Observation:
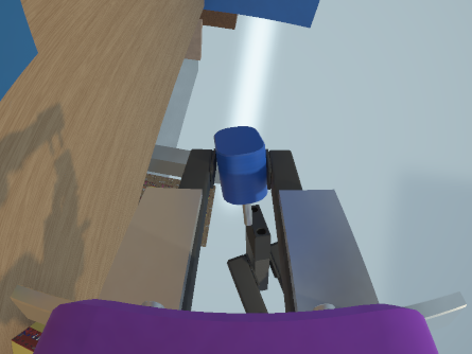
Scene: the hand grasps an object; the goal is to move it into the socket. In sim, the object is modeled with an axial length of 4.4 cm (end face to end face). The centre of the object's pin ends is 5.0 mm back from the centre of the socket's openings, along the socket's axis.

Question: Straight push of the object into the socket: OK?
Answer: Not yet. Swing the object's rear end 3° right, pivoting on its tip. Move the object 6.4 mm right. Then slide it straight in.

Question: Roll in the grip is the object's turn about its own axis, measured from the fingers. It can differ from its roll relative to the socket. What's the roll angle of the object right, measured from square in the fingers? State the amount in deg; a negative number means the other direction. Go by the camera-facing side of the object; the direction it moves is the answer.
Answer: 9

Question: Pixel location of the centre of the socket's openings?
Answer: (257, 219)

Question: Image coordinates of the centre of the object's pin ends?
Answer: (245, 212)

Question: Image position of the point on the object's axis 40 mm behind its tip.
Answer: (238, 146)

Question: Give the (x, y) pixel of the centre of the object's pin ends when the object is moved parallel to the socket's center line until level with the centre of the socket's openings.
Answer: (245, 219)

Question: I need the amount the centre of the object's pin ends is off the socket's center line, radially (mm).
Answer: 6.4 mm
